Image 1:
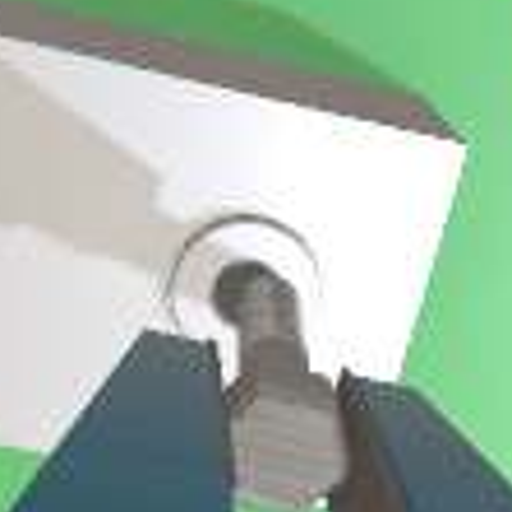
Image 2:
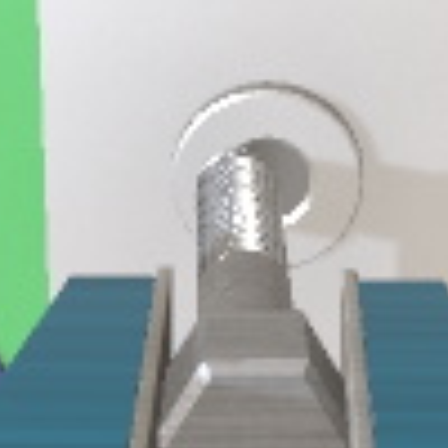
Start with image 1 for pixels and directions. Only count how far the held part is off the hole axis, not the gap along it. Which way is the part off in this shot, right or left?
It's off to the right.
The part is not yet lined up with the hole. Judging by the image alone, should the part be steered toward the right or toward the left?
Toward the left
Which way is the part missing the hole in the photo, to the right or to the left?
It's missing it to the right.
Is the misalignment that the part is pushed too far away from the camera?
Yes
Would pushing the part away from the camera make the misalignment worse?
Yes
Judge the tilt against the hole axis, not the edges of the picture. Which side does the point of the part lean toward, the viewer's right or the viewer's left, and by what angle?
The viewer's right, 3°
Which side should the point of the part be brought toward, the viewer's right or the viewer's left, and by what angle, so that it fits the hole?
The viewer's left, 3°
